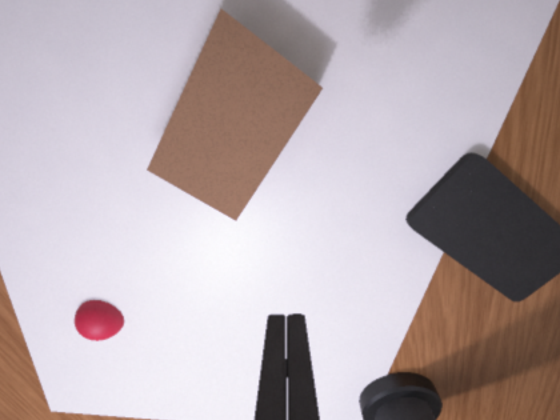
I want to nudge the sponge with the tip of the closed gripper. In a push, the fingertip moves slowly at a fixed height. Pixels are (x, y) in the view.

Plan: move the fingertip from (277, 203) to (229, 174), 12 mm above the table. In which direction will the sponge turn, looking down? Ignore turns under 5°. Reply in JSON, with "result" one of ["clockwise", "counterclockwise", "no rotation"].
{"result": "clockwise"}
